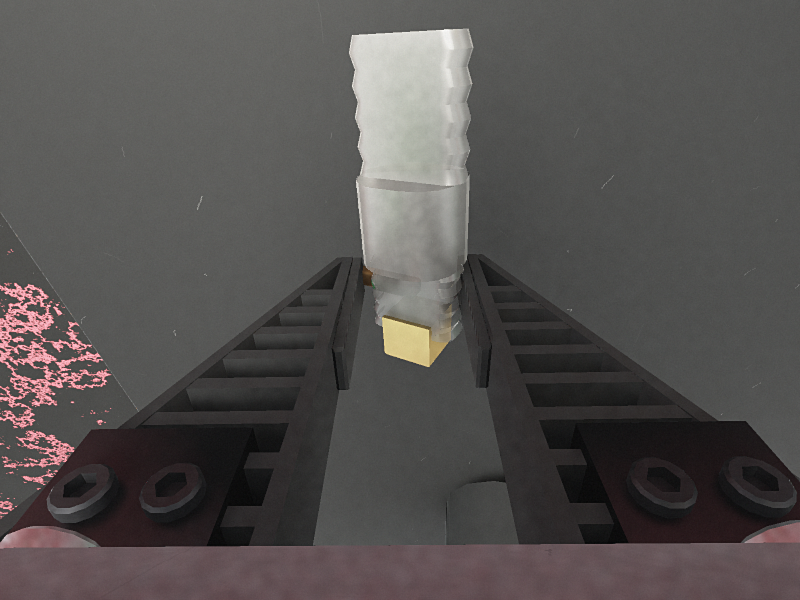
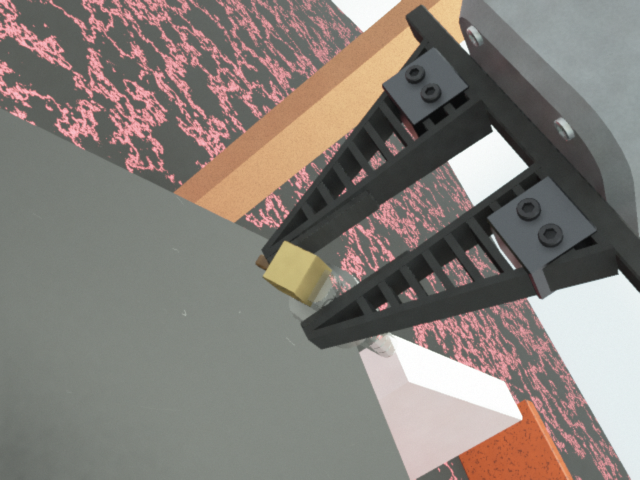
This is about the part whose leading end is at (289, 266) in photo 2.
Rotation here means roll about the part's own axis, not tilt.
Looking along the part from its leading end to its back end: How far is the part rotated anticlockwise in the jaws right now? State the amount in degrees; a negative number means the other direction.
29

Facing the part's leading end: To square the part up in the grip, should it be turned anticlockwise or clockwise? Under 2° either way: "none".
clockwise

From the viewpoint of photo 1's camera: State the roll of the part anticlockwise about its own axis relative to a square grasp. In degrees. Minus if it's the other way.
-29

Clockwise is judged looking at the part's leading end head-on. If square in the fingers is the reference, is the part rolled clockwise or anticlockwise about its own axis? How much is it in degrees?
anticlockwise, 29°
